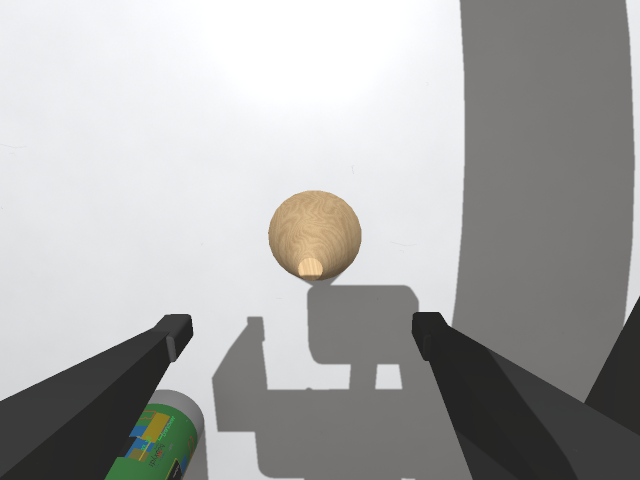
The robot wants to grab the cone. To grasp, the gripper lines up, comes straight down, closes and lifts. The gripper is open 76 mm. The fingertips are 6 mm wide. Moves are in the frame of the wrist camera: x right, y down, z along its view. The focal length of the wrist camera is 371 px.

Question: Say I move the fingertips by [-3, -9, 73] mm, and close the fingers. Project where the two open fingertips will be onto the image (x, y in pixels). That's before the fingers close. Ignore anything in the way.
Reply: [233, 277] and [372, 276]

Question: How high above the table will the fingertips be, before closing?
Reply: 39 mm

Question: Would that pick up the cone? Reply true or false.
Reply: false

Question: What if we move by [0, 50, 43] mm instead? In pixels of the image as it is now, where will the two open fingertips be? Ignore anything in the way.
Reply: [224, 410] and [388, 410]

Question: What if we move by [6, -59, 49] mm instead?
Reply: [239, 179] and [397, 176]

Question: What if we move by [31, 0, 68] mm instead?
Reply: [294, 295] and [438, 294]

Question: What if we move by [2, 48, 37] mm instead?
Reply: [226, 412] and [396, 412]

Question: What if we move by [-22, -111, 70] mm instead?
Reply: [196, 89] and [337, 86]

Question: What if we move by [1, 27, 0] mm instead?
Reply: [196, 403] and [415, 403]

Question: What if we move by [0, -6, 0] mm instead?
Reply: [193, 307] and [411, 305]
